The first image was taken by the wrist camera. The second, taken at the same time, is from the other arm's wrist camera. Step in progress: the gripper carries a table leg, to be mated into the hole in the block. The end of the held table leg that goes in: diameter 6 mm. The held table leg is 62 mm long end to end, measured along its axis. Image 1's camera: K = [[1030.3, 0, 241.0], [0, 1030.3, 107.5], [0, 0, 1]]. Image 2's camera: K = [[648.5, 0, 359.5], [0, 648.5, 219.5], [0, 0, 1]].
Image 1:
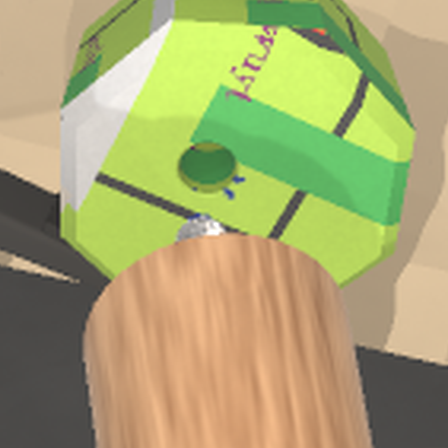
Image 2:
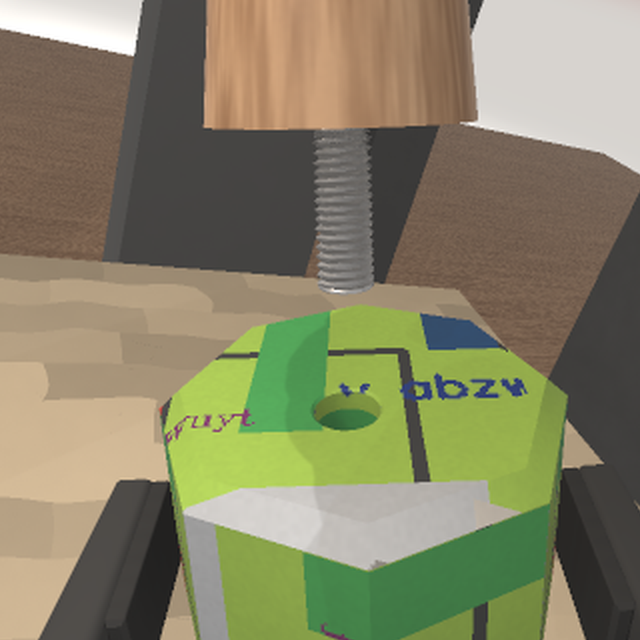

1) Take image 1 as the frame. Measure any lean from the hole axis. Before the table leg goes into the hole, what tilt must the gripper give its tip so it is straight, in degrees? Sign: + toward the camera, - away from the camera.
-4°

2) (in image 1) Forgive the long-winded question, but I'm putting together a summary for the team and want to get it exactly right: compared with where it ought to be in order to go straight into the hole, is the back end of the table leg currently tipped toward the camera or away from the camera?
Away

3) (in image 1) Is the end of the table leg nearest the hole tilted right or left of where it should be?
left

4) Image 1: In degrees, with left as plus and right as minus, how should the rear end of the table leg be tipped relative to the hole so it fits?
+7°
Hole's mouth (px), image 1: (207, 169)
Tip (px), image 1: (201, 237)
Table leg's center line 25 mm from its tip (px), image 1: (227, 400)
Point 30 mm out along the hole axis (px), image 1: (204, 319)
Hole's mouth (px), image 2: (347, 408)
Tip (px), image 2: (346, 286)
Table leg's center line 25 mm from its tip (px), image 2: (339, 38)
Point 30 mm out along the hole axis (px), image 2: (336, 143)
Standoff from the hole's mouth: 15.0 mm
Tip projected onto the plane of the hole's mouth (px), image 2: (350, 410)
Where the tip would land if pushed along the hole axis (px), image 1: (202, 170)

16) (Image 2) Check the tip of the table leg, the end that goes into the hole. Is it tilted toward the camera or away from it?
Toward the camera

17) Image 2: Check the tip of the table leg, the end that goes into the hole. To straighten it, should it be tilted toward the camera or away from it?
Away from it
